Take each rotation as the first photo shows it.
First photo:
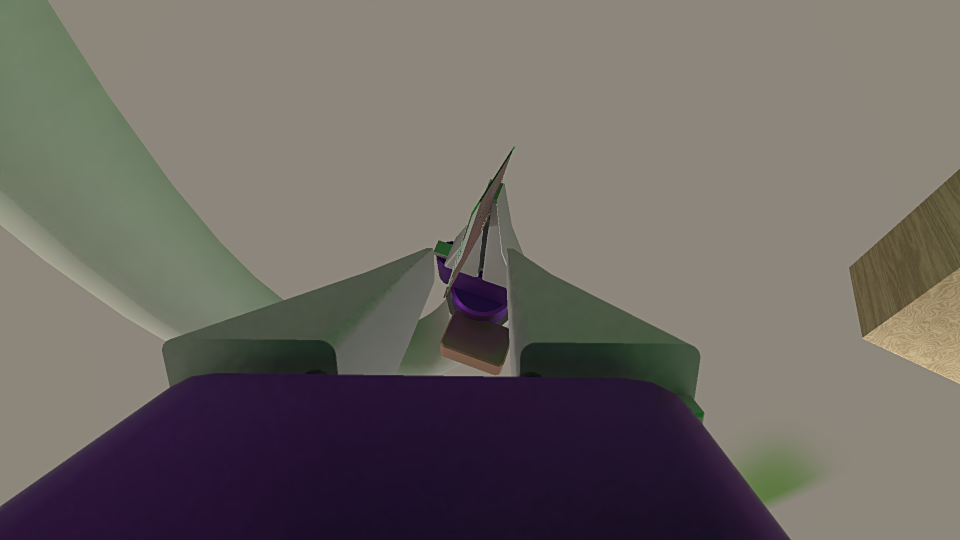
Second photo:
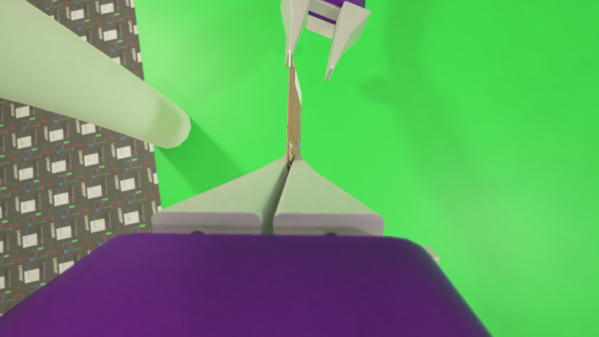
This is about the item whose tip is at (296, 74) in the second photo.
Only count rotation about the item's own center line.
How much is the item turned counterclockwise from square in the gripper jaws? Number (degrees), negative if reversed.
-5.5
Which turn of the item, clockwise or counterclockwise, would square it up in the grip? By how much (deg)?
5.5° counterclockwise
